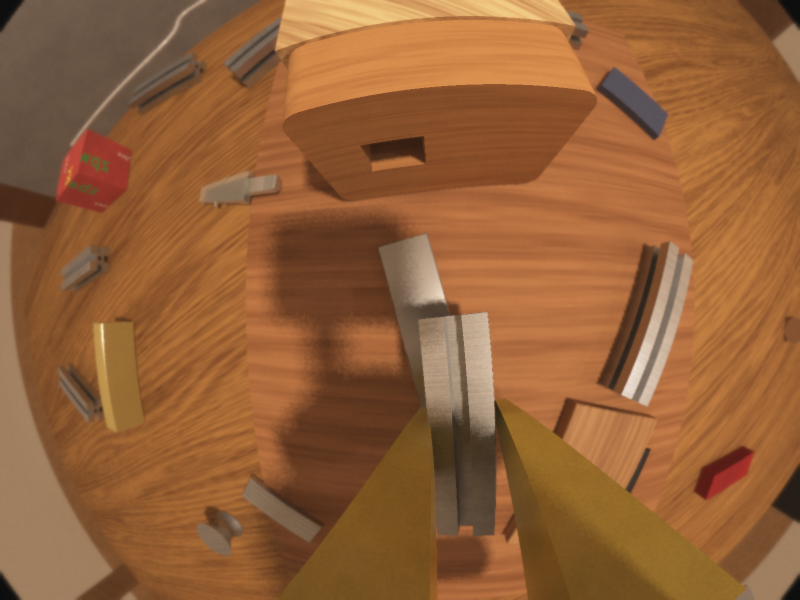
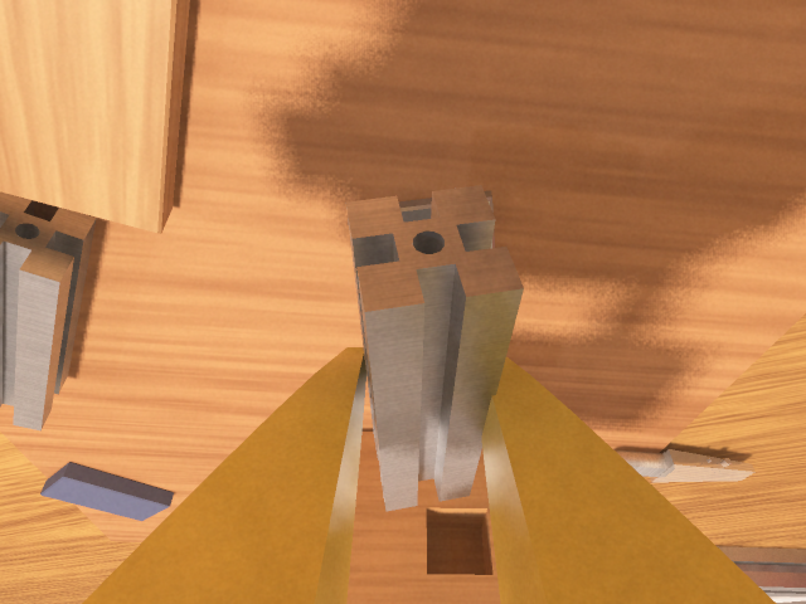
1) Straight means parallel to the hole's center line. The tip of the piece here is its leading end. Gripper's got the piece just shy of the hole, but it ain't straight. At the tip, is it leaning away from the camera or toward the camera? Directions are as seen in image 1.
Away
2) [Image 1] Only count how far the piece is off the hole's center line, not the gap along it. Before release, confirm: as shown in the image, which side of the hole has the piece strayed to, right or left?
Right
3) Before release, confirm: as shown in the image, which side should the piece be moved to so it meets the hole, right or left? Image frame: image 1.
Left
